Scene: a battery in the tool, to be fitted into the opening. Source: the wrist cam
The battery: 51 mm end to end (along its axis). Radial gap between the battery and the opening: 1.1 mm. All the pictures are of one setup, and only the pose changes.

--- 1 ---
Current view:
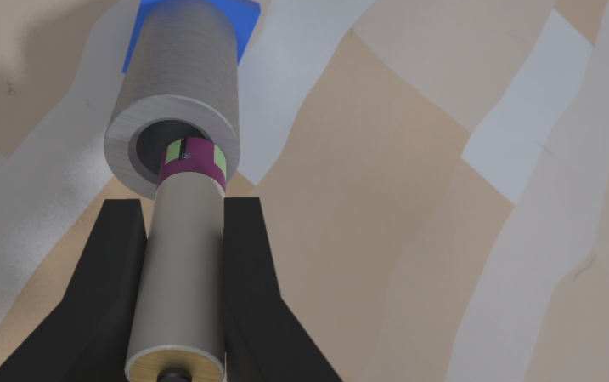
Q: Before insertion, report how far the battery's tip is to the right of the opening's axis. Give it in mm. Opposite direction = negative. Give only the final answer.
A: 4.9
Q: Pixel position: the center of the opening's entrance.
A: (172, 154)
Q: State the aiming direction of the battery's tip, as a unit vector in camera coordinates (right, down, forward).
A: [-0.01, -0.61, 0.80]

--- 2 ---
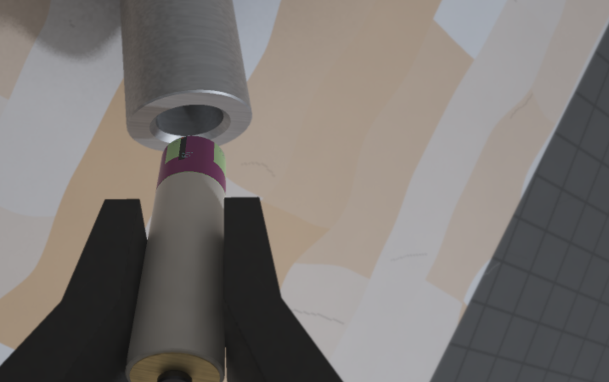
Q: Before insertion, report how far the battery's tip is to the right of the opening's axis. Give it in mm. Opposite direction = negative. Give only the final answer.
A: -0.2
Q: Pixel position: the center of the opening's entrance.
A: (190, 125)
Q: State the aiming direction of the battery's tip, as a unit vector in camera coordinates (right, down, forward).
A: [-0.01, -0.62, 0.78]

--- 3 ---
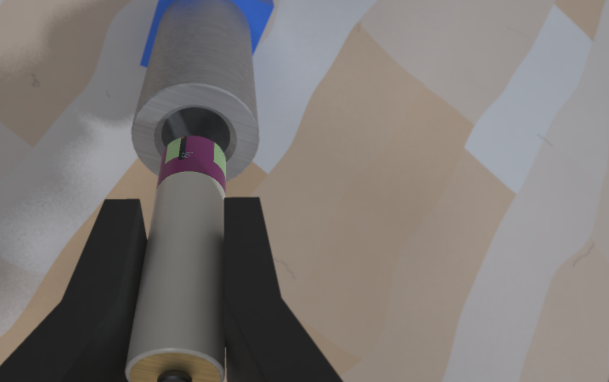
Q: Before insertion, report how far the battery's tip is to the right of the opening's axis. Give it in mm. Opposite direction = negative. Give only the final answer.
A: 0.0
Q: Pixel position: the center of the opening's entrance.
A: (195, 140)
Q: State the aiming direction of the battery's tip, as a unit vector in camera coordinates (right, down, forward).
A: [-0.01, -0.62, 0.78]

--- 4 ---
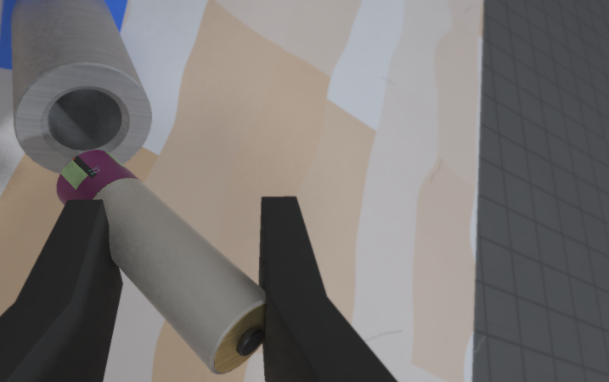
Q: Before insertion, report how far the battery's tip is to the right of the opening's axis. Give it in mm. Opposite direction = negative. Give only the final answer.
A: -2.2
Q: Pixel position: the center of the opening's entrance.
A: (86, 124)
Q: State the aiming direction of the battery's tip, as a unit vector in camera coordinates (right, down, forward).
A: [-0.67, -0.47, 0.58]

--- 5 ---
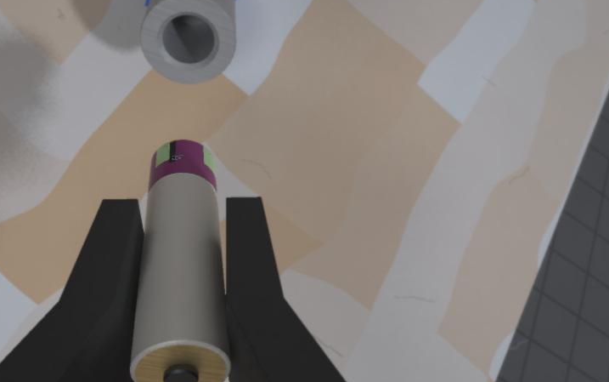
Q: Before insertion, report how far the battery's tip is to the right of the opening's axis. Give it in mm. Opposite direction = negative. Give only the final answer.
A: 2.8
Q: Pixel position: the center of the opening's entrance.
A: (188, 42)
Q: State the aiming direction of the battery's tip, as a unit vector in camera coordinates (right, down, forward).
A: [-0.08, -0.58, 0.81]

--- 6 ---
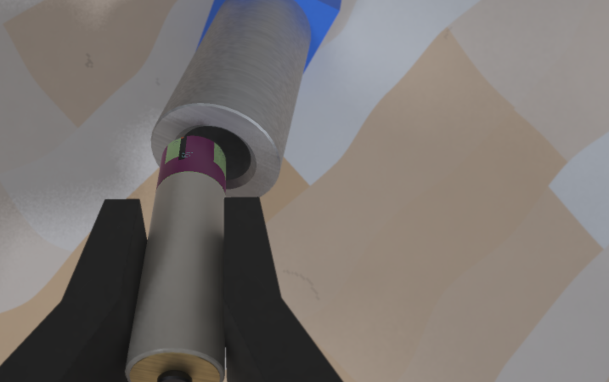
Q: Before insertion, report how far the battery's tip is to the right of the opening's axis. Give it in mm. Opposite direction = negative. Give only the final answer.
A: -4.0
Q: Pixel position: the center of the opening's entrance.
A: (213, 158)
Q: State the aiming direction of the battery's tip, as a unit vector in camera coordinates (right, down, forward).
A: [-0.01, -0.62, 0.78]

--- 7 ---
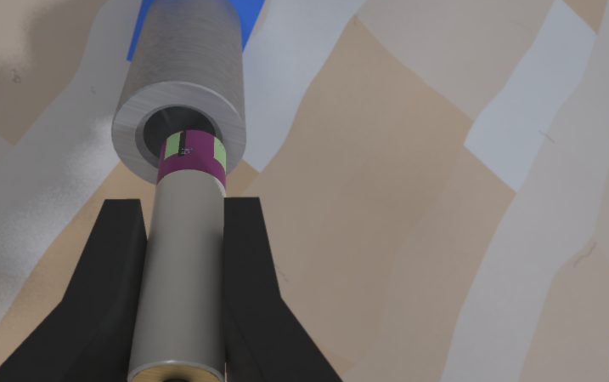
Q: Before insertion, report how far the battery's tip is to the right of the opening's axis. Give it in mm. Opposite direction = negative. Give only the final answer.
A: 3.5
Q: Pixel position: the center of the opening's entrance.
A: (179, 141)
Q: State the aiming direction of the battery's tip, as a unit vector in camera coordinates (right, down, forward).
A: [-0.01, -0.69, 0.73]

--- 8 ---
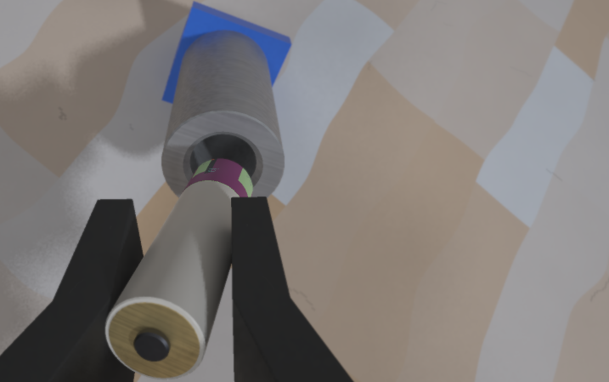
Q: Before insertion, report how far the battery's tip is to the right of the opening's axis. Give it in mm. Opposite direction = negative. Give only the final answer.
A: -0.1
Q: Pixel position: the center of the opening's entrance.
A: (223, 166)
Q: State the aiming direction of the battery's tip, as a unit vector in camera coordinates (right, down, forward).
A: [0.16, -0.38, 0.91]
